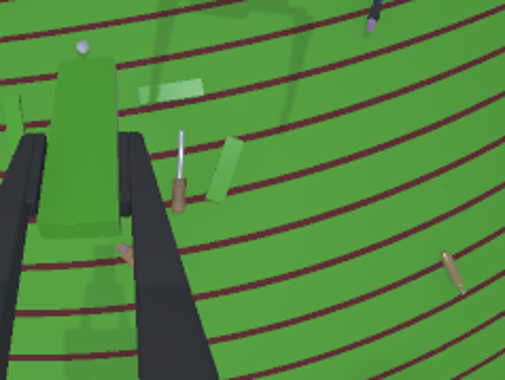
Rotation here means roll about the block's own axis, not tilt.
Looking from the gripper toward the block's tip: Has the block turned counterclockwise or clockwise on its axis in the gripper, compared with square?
counterclockwise
